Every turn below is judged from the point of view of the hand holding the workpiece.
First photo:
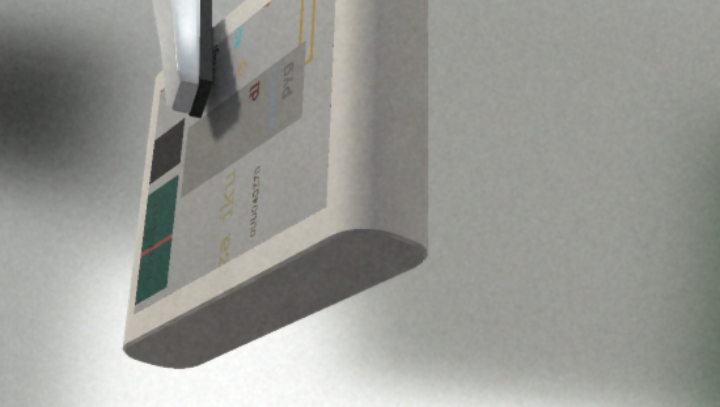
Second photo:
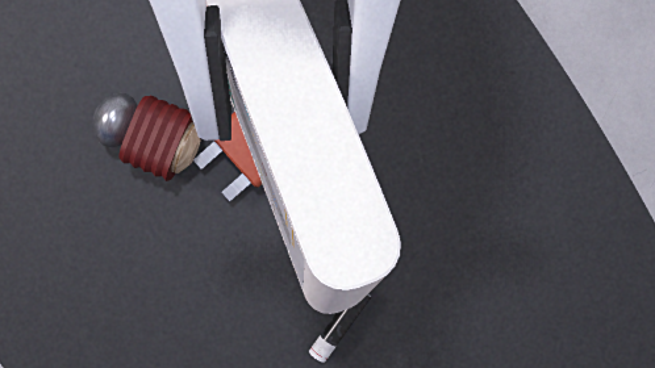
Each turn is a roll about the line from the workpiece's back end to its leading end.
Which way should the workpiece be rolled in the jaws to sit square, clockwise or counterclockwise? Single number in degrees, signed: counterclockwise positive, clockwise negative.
-18
